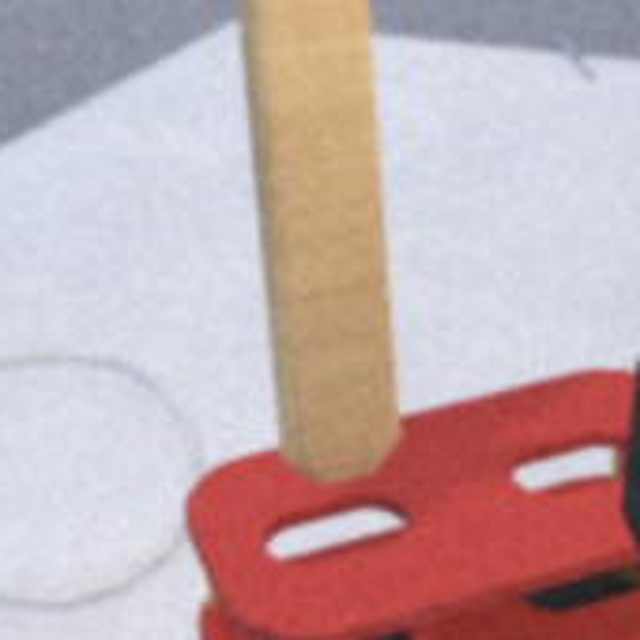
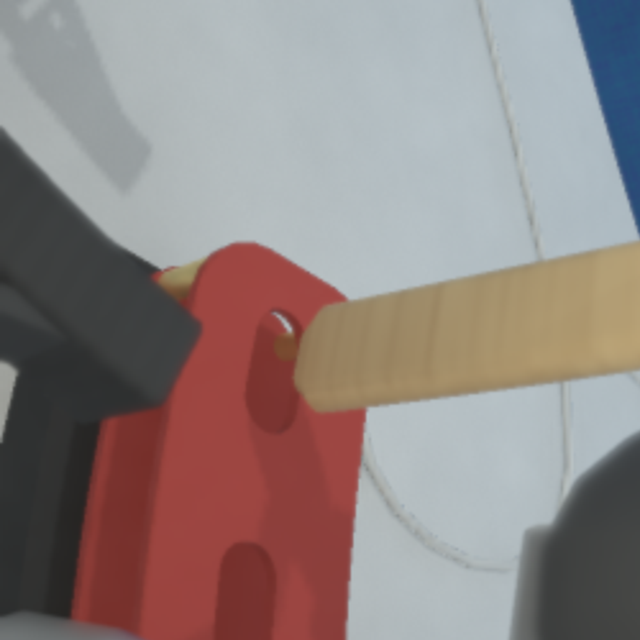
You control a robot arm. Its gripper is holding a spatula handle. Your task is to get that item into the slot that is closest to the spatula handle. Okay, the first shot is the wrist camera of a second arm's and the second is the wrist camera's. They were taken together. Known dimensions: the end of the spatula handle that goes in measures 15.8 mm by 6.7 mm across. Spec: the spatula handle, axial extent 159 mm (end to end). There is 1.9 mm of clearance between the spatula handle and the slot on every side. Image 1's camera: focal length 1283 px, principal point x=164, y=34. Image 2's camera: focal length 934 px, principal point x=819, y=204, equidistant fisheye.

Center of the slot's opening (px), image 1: x=336, y=528
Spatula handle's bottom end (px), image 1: x=342, y=471
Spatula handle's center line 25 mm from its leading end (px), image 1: x=327, y=292
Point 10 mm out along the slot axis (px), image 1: x=331, y=463
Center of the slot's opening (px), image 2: x=276, y=370
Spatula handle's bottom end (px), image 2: x=307, y=361
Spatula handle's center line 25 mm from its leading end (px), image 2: x=438, y=339
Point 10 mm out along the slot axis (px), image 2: x=318, y=361
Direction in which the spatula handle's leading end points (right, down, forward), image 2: [-0.95, 0.20, 0.23]
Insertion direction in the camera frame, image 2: [-0.93, 0.23, 0.27]
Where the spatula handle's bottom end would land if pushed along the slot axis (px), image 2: x=266, y=370
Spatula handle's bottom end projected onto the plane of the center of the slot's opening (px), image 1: x=347, y=535
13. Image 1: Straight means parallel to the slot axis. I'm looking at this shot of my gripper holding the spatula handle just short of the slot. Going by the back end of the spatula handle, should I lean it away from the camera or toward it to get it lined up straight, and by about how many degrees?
Toward the camera, 3°
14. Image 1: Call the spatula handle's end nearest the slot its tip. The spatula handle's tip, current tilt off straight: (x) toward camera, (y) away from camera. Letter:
x
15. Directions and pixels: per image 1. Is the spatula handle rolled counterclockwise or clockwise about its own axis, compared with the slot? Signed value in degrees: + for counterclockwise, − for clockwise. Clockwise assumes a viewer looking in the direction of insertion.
-2
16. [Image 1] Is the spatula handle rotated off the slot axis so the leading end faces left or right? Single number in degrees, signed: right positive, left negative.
+1
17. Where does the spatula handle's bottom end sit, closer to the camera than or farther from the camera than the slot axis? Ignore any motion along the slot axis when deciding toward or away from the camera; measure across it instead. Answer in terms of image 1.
Closer
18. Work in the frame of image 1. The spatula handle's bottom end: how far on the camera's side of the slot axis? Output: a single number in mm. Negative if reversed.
+2
